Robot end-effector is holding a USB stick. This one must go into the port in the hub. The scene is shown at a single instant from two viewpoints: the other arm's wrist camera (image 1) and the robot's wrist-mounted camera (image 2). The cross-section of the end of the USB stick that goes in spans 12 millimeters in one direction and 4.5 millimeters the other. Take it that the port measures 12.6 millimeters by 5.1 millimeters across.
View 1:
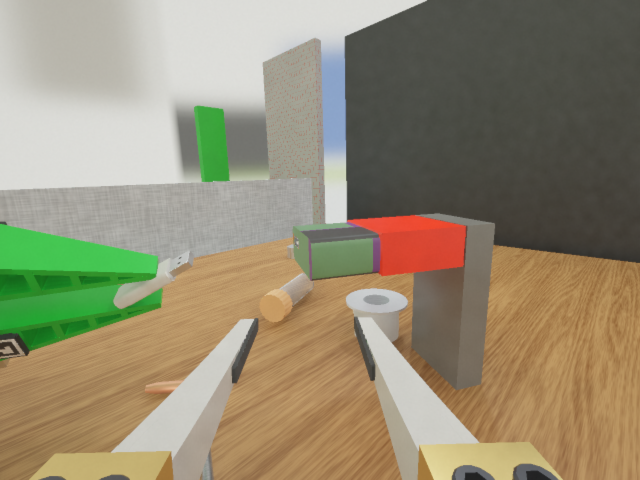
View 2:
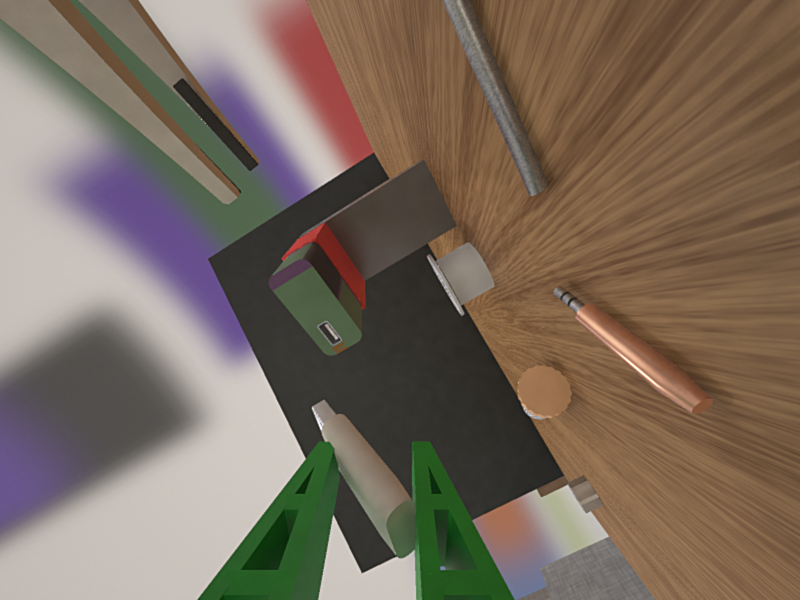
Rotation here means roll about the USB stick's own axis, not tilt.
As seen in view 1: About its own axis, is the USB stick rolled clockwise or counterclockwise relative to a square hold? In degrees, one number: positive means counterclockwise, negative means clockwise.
-14
